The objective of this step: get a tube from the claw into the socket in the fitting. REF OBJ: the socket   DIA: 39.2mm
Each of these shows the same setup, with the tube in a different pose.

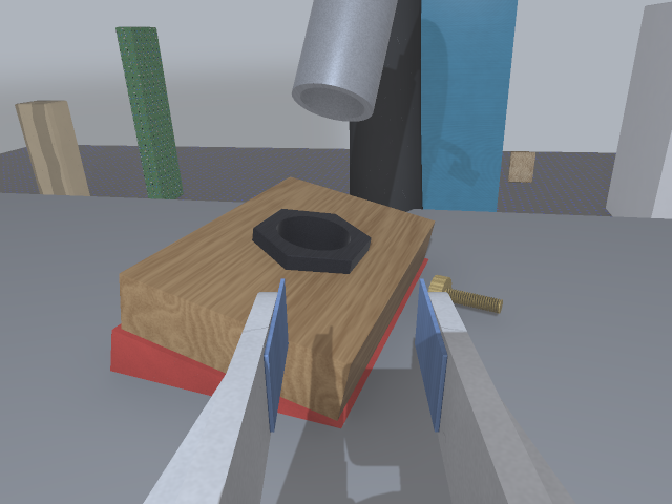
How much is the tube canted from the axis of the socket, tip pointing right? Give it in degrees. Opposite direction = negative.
-3
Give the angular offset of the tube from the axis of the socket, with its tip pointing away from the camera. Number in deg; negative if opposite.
-33
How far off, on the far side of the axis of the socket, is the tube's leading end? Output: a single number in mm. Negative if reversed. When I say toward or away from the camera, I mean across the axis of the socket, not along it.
+2.5
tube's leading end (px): (332, 103)

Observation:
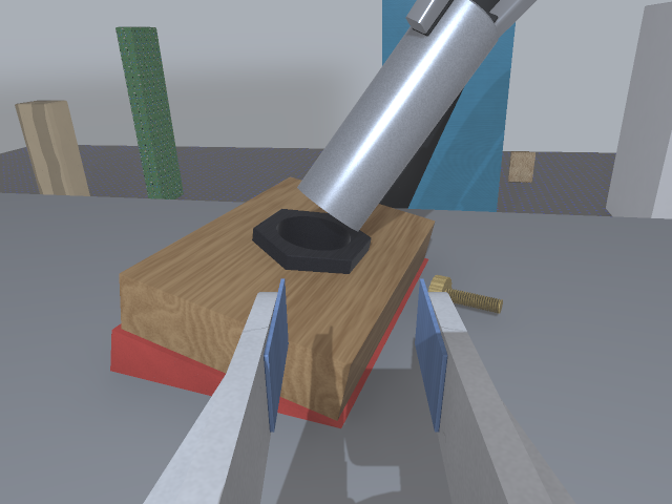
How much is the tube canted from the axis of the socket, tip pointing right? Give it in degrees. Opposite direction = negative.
-26
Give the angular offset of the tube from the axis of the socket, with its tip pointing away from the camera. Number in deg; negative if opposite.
-18
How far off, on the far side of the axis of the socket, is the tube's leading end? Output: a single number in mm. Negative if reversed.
+3.6
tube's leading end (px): (328, 209)

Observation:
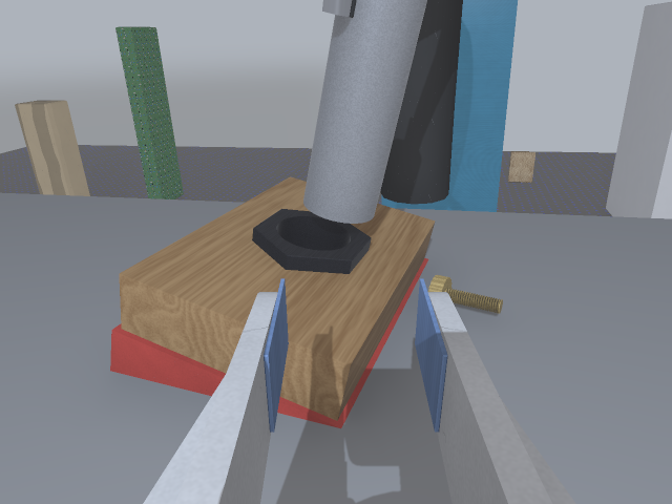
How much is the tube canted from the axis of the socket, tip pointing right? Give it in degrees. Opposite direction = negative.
-1
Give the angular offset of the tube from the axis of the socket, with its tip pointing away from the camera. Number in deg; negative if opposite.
0
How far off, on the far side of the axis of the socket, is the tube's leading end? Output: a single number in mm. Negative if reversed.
+13.3
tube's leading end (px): (339, 207)

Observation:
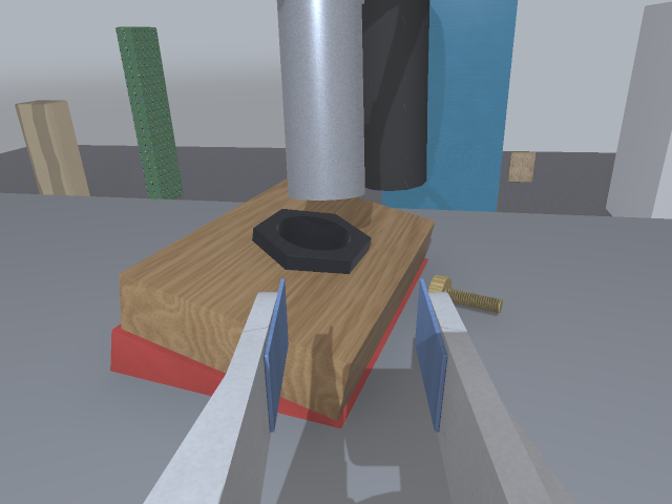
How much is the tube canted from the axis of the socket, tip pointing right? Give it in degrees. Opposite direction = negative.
+12
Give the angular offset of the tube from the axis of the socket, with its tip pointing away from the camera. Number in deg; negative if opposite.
-13
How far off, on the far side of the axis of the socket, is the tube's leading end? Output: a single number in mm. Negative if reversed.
+2.5
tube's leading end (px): (326, 194)

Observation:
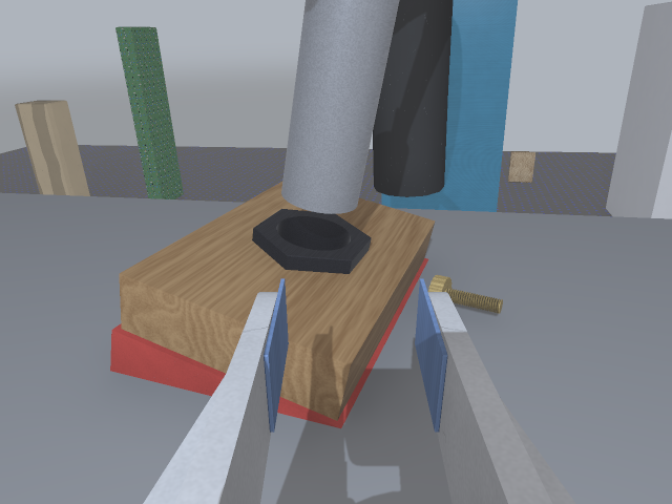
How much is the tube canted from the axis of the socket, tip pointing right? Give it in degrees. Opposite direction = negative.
0
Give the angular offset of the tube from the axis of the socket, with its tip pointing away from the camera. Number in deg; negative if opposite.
0
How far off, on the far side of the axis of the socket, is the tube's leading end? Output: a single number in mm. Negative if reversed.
0.0
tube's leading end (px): (319, 197)
